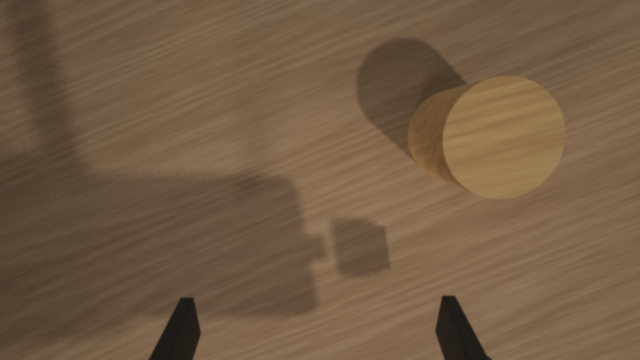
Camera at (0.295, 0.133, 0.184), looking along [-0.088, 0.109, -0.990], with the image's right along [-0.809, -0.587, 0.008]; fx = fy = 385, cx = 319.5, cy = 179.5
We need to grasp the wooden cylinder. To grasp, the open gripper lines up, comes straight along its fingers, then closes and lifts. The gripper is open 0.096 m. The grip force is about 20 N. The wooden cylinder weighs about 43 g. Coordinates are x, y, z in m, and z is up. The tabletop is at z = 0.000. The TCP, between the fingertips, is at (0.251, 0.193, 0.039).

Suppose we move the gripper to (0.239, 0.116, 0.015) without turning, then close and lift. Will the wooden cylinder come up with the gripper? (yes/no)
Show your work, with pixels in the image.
Open fingertips: (332, 169) and (548, 168)
Their height above the table: 0.015 m
Way in: clear.
The fingers overlap it by 0.037 m from their tips.
Width at the pads: 0.039 m
Once gripped, the pads press on it about 15° from head-on.
Weight: about 43 g
Center of mass: (473, 136)
The pads can hold that.
Answer: yes
